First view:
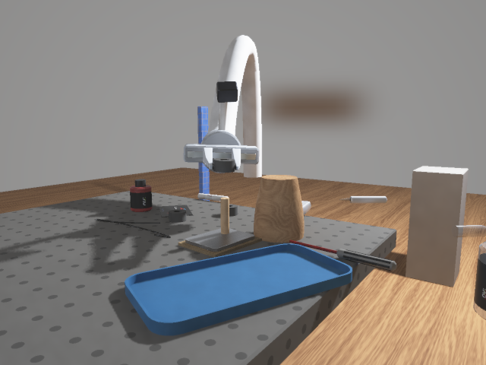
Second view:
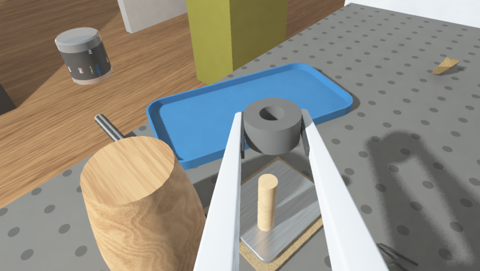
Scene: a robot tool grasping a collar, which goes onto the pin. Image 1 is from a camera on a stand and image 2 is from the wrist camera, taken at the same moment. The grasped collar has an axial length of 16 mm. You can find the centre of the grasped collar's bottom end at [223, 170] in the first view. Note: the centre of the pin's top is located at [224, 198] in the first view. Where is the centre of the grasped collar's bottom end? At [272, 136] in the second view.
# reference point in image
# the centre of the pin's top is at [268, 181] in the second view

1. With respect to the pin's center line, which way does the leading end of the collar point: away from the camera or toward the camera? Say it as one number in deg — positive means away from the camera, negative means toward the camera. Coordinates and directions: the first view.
3
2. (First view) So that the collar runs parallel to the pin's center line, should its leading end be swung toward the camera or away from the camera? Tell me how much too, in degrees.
Toward, 3 deg
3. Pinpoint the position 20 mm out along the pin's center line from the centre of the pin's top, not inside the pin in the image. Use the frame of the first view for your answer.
[224, 183]
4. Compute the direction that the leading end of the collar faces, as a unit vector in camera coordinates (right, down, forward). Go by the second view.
[0.09, 0.76, 0.64]
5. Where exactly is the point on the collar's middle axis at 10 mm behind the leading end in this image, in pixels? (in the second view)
[272, 121]
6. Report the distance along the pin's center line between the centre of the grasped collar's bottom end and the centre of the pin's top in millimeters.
37.9 mm
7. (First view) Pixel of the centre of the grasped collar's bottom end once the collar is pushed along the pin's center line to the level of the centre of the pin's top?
[224, 198]
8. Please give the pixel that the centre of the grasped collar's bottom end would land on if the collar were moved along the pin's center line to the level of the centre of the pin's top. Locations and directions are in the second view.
[269, 182]
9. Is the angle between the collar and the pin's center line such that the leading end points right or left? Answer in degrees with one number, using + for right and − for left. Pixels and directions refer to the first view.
-3
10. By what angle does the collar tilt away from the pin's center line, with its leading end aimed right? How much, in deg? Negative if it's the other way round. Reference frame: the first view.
-3
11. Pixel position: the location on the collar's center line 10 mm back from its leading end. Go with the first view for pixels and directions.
[224, 163]
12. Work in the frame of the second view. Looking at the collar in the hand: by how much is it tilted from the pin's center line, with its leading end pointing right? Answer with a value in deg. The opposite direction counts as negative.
3
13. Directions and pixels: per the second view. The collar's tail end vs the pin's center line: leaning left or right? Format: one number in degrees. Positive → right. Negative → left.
-3
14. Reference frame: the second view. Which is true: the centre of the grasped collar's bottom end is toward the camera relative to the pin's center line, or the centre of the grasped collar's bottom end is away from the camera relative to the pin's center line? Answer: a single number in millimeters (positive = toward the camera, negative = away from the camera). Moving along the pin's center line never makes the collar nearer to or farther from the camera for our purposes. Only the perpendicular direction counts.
0.7
